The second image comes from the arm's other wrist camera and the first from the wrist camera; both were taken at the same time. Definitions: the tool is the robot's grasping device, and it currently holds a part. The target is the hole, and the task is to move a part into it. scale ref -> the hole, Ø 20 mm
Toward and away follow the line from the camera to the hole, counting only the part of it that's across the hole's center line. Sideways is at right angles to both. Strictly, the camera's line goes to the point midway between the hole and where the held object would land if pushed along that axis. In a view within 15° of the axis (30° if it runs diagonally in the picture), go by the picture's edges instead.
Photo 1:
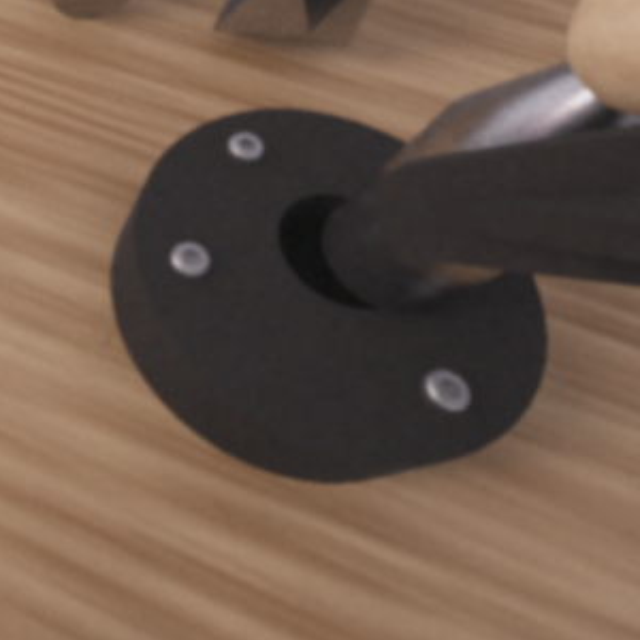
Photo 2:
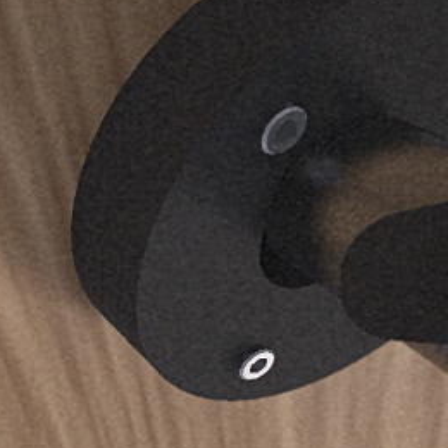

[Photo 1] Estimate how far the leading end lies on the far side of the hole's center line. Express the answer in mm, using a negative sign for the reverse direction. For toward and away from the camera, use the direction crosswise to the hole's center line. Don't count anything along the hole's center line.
3
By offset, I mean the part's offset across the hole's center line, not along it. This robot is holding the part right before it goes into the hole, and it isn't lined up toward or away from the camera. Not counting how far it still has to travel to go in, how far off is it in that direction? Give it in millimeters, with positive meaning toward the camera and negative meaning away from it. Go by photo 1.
-3 mm
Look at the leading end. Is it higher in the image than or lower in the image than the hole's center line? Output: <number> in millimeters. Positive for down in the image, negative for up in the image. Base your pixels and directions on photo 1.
4
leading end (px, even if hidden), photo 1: (384, 258)
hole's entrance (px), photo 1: (345, 248)
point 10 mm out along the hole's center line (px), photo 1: (386, 214)
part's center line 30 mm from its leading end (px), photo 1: (563, 126)
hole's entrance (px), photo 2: (332, 220)
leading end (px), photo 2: (335, 189)
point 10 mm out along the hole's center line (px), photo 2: (399, 259)
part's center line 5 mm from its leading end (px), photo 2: (368, 208)
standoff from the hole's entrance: 1 mm
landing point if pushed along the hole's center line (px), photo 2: (330, 187)
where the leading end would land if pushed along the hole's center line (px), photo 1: (381, 260)
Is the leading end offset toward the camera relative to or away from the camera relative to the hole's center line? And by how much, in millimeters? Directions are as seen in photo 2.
toward, 4 mm
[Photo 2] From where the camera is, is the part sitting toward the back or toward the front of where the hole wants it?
front
